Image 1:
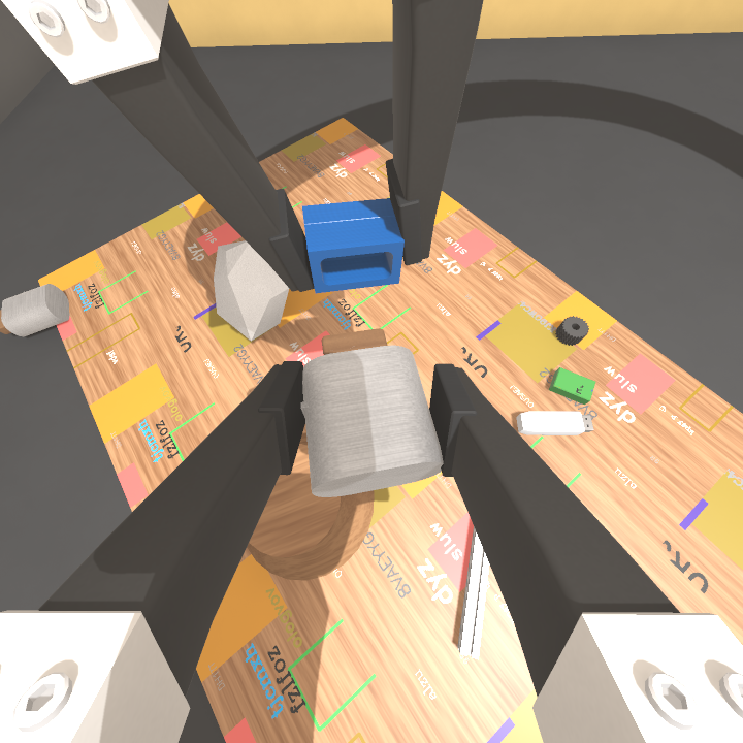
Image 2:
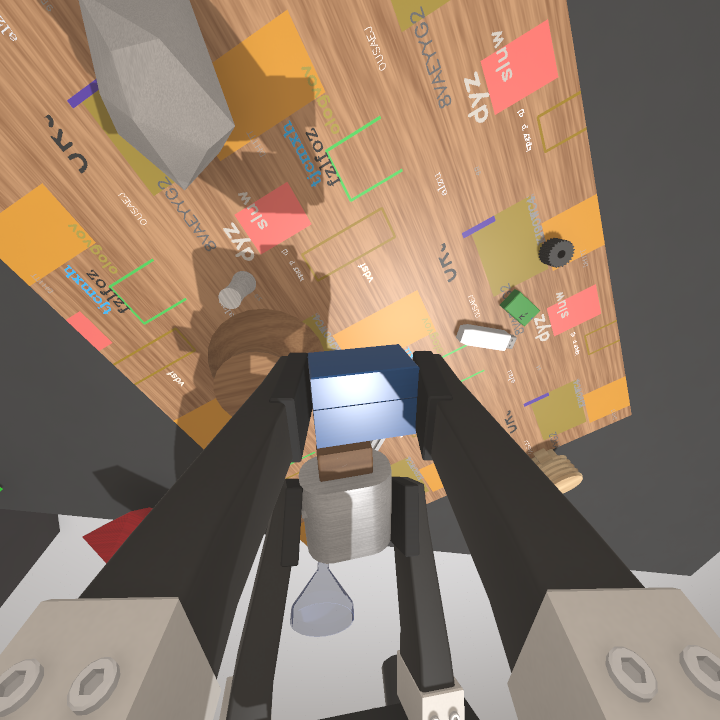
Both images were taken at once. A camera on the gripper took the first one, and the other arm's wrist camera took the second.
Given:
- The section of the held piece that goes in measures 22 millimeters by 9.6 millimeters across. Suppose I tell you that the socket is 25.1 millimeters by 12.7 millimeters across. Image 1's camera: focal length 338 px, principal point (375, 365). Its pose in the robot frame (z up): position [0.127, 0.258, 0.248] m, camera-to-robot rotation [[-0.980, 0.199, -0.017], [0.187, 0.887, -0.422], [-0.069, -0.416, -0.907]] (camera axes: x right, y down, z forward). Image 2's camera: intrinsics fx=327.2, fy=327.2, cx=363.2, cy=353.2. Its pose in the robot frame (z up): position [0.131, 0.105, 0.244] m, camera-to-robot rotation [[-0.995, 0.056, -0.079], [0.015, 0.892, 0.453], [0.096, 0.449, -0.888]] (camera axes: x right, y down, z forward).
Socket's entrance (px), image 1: (357, 269)
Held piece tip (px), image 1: (353, 339)
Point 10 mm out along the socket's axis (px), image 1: (362, 290)
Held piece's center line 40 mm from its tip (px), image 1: (373, 447)
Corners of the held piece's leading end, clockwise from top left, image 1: (322, 336), (382, 328), (381, 342), (325, 350)
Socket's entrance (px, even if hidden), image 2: (361, 423)
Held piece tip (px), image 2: (343, 444)
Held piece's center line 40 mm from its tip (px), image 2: (348, 519)
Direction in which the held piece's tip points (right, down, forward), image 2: [-0.03, -0.93, -0.36]
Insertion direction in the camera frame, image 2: [-0.02, -0.92, -0.39]
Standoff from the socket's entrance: 19.3 mm
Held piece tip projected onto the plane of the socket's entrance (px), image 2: (341, 403)
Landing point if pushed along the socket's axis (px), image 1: (345, 298)

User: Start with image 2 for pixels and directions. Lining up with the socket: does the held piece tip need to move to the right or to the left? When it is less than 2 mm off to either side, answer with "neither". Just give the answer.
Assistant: Right

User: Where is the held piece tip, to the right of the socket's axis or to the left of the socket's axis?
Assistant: Left

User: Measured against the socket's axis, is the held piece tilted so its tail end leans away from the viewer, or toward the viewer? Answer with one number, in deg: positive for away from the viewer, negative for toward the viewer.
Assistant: -1

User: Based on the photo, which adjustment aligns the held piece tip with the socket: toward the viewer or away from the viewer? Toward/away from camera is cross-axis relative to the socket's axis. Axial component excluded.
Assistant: Toward
